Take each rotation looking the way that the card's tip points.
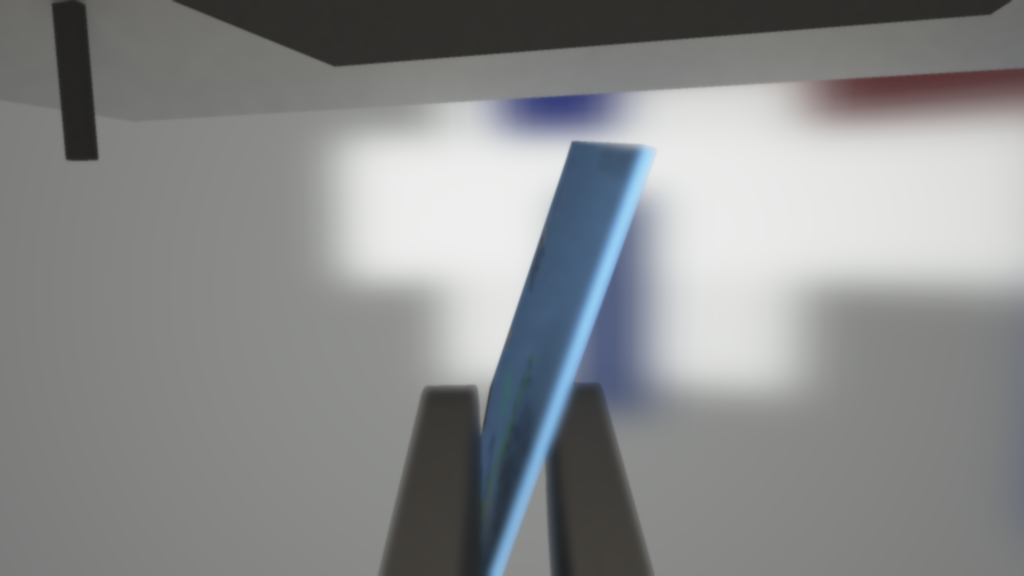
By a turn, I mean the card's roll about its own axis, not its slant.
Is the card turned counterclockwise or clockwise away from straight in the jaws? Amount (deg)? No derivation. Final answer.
Clockwise, 18.7°
